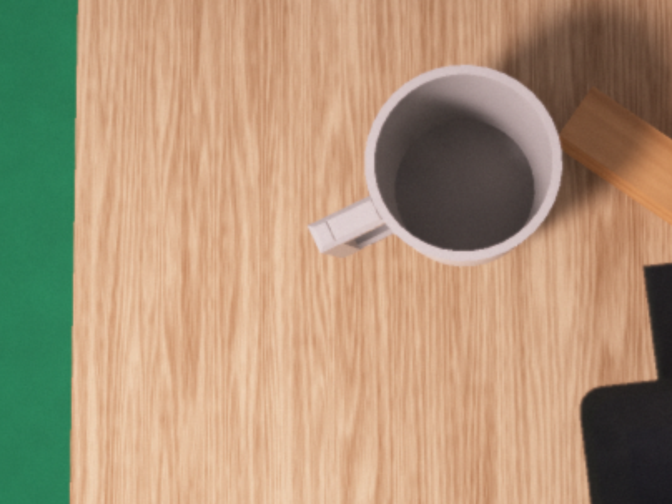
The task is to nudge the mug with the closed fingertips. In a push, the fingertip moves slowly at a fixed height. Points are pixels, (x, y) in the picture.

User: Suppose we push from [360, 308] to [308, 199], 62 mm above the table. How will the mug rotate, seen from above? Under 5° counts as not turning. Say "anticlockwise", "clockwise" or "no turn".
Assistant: clockwise
